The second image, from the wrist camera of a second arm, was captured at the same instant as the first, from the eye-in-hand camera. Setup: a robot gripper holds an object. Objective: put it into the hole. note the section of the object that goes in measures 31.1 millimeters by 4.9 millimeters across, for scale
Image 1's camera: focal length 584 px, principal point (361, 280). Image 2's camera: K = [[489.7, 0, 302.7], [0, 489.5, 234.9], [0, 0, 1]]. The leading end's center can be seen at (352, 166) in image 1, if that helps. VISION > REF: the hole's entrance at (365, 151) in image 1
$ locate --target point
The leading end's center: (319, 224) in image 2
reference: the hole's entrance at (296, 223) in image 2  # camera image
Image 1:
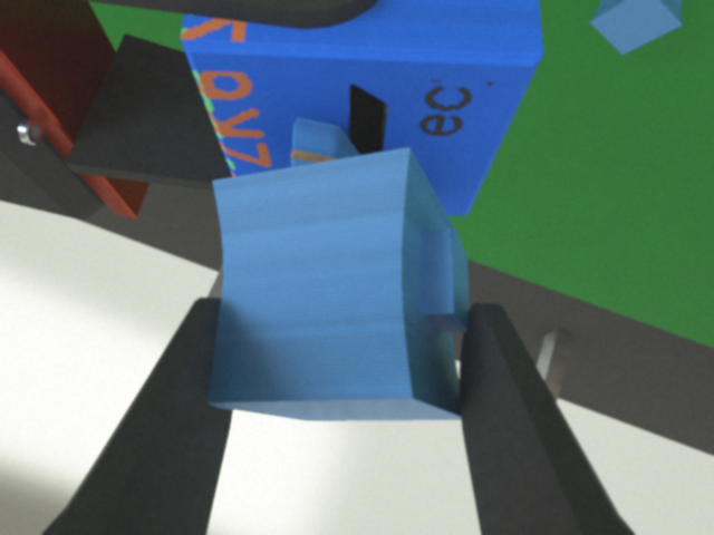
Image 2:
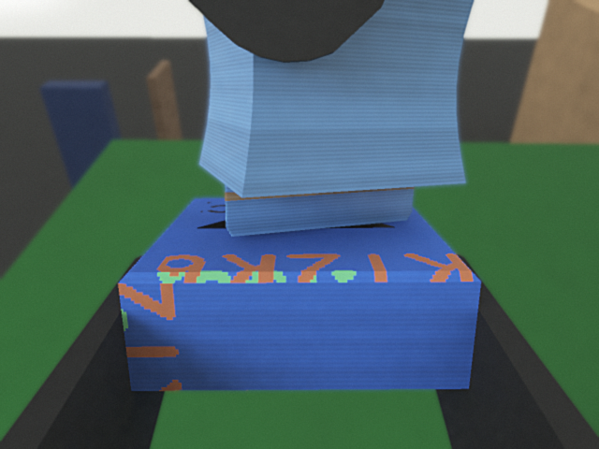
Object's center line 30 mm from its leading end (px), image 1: (348, 358)
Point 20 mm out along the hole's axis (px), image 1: (362, 278)
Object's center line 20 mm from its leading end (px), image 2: (323, 92)
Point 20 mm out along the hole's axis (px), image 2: (295, 95)
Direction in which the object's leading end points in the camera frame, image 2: [-0.02, 0.96, 0.29]
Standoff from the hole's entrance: 0.5 mm
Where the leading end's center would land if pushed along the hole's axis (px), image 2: (319, 227)
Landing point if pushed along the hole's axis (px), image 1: (352, 163)
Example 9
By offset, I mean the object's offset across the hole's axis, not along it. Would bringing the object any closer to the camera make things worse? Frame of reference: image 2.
Yes
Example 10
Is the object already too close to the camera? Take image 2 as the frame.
Yes
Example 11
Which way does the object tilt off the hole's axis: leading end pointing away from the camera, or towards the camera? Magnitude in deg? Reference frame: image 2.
Towards, 1°
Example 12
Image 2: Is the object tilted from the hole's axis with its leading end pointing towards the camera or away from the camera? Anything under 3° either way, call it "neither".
neither
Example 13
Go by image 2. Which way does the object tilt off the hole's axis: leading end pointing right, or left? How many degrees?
Left, 1°
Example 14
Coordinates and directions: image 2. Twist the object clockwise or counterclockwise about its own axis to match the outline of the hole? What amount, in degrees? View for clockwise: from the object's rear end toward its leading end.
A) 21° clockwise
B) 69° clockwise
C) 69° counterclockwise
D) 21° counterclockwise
A
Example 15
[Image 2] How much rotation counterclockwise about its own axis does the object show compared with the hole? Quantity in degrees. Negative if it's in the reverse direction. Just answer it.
+21
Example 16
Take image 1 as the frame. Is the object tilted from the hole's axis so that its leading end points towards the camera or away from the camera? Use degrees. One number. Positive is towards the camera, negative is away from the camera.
+1
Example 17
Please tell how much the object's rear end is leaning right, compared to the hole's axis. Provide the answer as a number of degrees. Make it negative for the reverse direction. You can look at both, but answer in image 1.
+1
